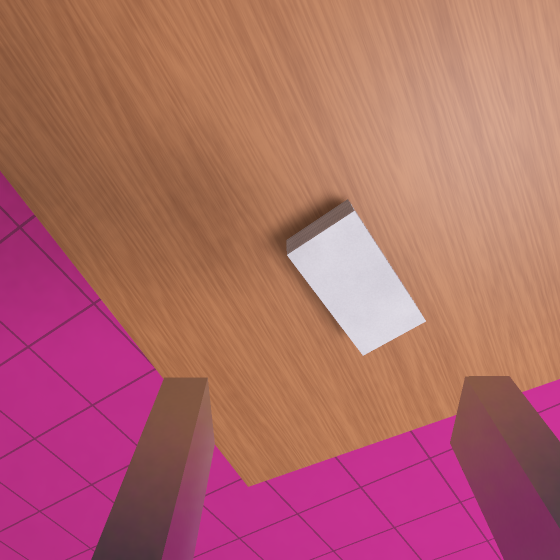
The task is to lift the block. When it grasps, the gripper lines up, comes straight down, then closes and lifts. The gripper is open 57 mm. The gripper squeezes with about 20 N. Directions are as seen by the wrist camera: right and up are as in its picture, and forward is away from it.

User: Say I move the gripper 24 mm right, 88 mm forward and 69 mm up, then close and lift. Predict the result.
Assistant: It slips out as the fingers close.

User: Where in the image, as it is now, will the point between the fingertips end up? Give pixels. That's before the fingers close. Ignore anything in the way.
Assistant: (361, 193)

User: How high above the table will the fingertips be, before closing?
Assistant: 8 mm

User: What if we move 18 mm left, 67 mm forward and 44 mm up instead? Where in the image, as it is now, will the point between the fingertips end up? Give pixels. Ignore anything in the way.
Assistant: (267, 244)

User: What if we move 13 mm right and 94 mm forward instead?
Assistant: (336, 346)

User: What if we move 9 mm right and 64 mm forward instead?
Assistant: (335, 358)

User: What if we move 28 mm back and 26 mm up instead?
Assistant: (355, 306)
